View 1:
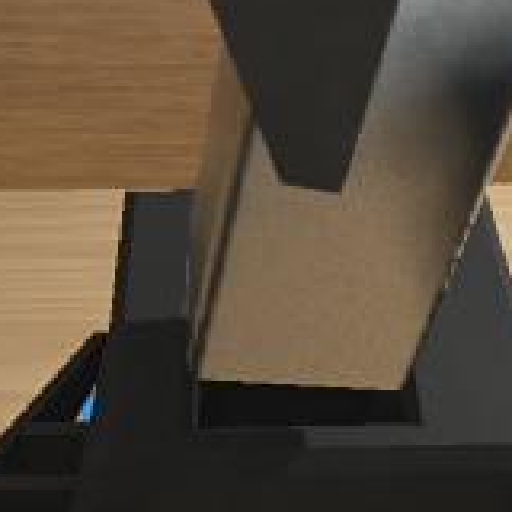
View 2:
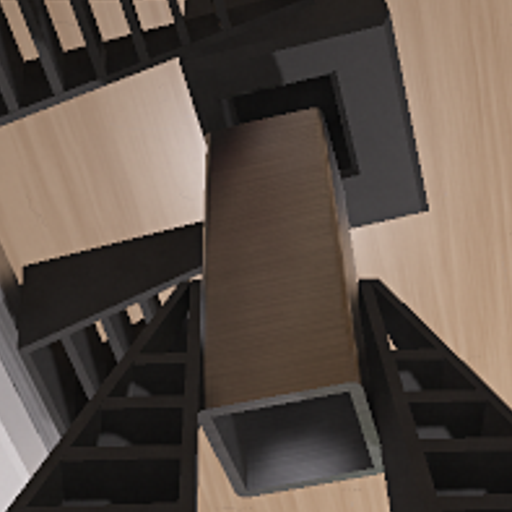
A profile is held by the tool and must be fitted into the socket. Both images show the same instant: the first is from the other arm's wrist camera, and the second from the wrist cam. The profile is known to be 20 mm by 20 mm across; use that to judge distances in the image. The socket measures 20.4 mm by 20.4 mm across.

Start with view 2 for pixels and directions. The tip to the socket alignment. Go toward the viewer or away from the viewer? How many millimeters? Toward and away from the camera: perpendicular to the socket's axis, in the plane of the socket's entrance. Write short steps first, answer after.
View 2: tip at [276, 163], socket at [287, 138]
View 1: tip at [292, 293], socket at [295, 331]
Let g be the gap along the axis, d the offset away from view 2's camera, and s the offset to the right in view 2
s ≈ -2.5 mm
In view 2 it looks 4.0 mm out along the axis: 0.52 g + 0.85 d + 0.01 s = 4.0
In view 1 it looks 3.5 mm out along the axis: 0.64 g - 0.02 d + 0.77 s = 3.5
Solving: g = 8.5 mm, d = -0.4 mm
Final answer: 0.4 mm away

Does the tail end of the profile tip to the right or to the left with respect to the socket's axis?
Left

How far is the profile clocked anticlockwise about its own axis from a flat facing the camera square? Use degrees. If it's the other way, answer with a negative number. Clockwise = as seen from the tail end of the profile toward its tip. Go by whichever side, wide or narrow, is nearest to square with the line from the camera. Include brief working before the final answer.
Across its tip, its midline runs from [220, 175] to [333, 151]
Square to the camera, that would run from [218, 167] to [334, 159]
So it's rolled about 11° anticlockwise
Final answer: 11

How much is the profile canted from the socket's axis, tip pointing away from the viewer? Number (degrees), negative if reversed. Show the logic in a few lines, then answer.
If it were straight, the profile would be seen about 33° from end-on
It's seen about 42° from end-on
Its tail end leans 42 - 33 = 9° away from the viewer, so its tip points toward the viewer
Final answer: -9

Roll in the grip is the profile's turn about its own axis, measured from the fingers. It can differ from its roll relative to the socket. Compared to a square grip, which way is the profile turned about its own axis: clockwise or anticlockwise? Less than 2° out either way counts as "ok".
Anticlockwise
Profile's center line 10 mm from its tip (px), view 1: [313, 221]
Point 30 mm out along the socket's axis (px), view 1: [308, 97]
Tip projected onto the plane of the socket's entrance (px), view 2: [273, 138]
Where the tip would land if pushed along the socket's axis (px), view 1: [289, 350]
